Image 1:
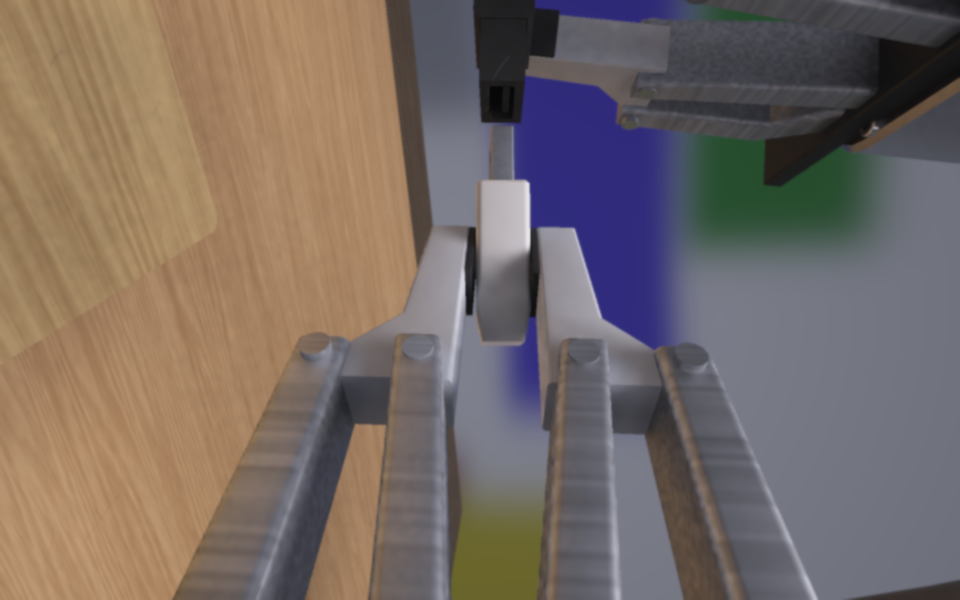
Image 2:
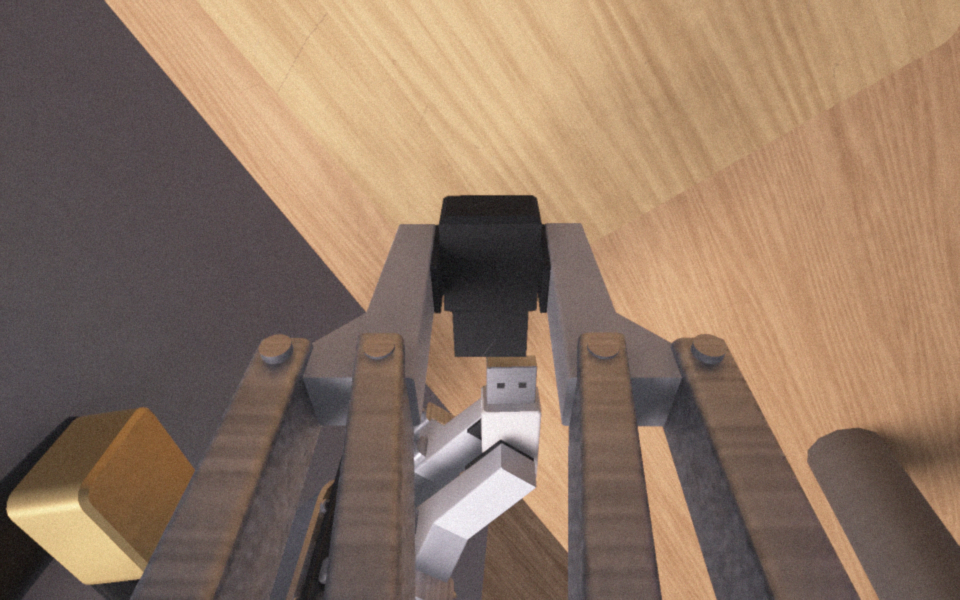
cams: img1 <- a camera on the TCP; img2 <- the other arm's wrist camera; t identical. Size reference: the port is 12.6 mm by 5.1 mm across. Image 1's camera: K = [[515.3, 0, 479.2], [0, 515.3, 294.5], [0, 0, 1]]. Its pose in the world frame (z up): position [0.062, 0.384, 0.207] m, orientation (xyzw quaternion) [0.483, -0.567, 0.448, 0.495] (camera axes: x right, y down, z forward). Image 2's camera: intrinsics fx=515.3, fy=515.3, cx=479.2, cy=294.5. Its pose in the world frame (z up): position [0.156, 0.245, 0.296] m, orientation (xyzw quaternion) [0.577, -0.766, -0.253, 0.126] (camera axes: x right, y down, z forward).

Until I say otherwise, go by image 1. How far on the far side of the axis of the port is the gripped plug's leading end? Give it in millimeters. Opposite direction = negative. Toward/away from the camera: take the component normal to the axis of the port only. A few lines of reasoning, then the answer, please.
Image 1: leading end at (500, 138), port at (501, 103)
Image 2: leading end at (511, 361), port at (490, 344)
Let g be the gap along the axis, d the offset away from image 1's camera, and s the offset to the right in image 1
s ≈ 0.1 mm
In image 1 it looks 7.0 mm out along the axis: 0.87 g + 0.5 d = 7.0
In image 2 it looks 5.0 mm across the axis (right is positive): 1.0 d = 5.0
Solving: g = 5.2 mm, d = 5.0 mm
So: 5.0
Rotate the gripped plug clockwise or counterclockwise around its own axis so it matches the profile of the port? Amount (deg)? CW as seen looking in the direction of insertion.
2° counterclockwise
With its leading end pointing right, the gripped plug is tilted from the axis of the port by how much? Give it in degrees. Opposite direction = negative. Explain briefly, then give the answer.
Leading end at (500, 138)
30 mm back along its center line: (501, 276)
If it were straight, that would be at (497, 276)
The difference has a component of 4.4 px right
At about 4.91 px/mm, that's 4.4 / 4.91 = 0.9 mm
Its back end leans asin(0.9 / 30) = 2° that way, so its leading end points left
So: -2
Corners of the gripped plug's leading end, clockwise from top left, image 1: (491, 124), (513, 125), (509, 151), (489, 150)
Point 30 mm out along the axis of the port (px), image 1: (497, 245)
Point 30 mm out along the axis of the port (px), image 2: (490, 430)
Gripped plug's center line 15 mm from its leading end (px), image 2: (510, 406)
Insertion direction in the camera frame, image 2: [-0.01, -0.82, -0.57]
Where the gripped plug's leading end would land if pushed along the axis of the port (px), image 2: (511, 344)
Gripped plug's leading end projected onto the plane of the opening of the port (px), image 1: (501, 115)
